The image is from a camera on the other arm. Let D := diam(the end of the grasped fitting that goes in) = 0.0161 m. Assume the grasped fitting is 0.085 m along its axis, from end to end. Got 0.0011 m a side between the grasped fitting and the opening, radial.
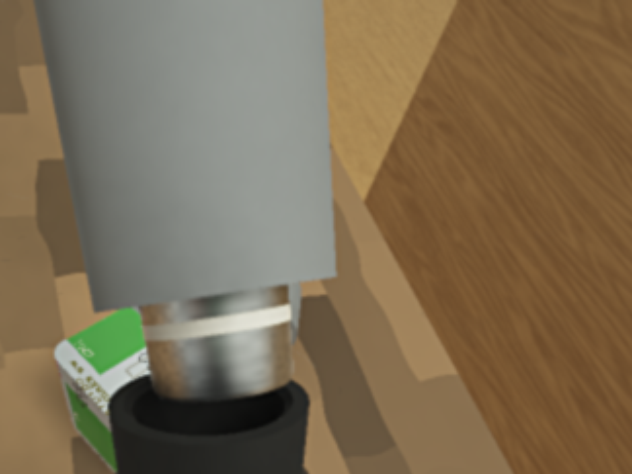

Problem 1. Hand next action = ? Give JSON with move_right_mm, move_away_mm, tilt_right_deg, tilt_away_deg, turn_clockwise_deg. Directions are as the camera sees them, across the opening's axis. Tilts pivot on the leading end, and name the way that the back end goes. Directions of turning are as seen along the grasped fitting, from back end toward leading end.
{"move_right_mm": -1.8, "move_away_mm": 1.1, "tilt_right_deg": 6, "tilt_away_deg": -11, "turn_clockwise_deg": 0}
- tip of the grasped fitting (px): (223, 385)
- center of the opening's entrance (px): (207, 396)
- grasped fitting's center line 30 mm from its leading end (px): (184, 63)
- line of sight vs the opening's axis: 67°
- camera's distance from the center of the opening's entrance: 5.5 cm
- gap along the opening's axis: 1.8 mm
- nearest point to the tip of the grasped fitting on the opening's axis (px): (207, 382)
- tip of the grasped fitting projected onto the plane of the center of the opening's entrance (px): (223, 400)
